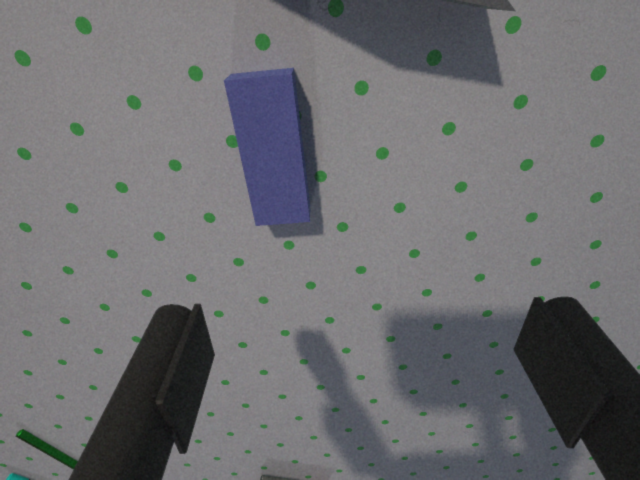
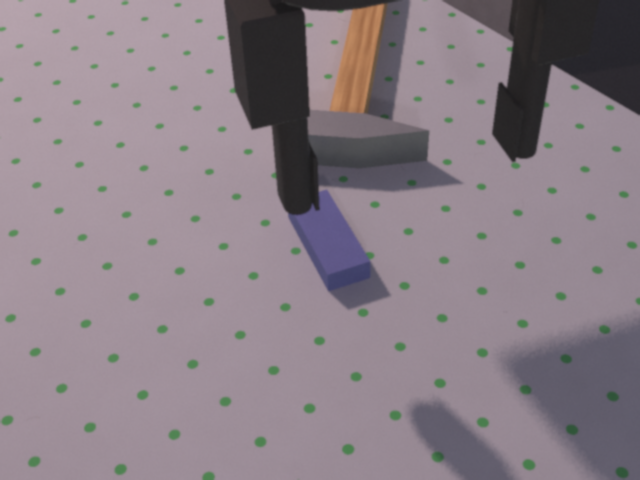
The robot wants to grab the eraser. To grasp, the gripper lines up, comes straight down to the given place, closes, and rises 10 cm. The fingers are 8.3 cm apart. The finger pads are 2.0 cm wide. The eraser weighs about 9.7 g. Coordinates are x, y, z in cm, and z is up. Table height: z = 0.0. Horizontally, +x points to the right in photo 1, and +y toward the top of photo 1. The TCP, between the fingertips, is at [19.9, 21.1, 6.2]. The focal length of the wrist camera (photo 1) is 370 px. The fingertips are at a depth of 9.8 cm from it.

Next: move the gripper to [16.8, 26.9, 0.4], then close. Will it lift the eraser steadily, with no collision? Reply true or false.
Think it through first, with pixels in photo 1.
Open fingertips: [124, 58] and [393, 50]
Their height above the table: 0.4 cm
Way in: clear.
The fingers overlap it by 0.7 cm from their tips.
Width at the pads: 2.0 cm
Once gripped, the pads press on it head-on.
Weight: about 9.7 g
Center of mass: [273, 152], 2.5 cm horizontally from the middle of where it's gripped
The pads can hold that.
Answer: true
